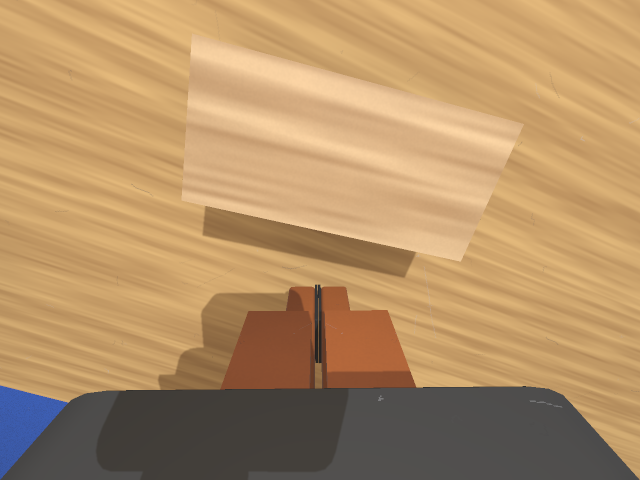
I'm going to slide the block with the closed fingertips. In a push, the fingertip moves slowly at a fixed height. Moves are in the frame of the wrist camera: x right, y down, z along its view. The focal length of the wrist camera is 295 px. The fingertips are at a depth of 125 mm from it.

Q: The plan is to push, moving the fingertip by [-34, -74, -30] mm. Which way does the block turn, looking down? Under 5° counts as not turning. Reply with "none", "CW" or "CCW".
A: CW

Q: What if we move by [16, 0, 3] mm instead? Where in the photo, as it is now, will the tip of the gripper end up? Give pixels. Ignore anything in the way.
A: [354, 302]

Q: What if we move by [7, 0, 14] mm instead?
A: [333, 297]
